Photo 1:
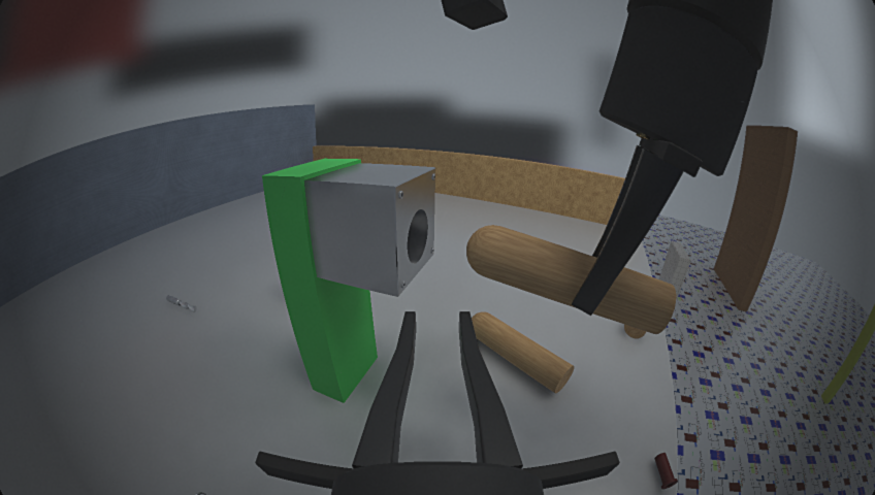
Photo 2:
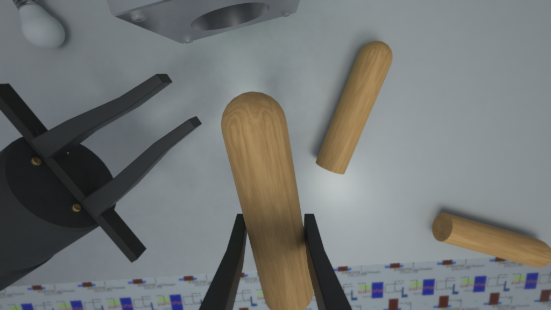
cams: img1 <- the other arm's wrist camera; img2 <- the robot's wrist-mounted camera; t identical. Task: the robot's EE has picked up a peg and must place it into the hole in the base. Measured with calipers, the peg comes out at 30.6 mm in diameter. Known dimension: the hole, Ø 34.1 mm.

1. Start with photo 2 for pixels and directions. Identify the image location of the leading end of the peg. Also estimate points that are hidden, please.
(247, 93)

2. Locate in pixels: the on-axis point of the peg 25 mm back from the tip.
(258, 144)

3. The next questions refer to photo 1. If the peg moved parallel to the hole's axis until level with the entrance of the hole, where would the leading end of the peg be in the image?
(417, 235)

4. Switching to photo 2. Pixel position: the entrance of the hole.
(230, 17)

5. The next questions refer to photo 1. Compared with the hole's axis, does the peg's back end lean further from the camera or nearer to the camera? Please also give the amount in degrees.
nearer, 1°

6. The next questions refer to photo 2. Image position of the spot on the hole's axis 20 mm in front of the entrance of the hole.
(243, 65)

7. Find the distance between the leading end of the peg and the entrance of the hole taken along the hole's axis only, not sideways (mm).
32 mm

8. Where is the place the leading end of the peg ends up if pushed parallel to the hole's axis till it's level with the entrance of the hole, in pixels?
(227, 17)

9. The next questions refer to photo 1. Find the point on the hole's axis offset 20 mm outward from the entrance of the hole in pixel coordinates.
(449, 241)

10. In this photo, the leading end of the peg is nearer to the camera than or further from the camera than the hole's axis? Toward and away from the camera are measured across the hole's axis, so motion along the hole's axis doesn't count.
nearer

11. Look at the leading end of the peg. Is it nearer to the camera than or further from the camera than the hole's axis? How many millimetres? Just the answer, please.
nearer, 1 mm

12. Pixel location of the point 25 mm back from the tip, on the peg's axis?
(509, 257)

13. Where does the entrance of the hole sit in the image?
(418, 236)

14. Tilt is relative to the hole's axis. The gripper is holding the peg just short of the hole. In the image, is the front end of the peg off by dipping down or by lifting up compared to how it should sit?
up

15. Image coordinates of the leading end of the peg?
(468, 243)
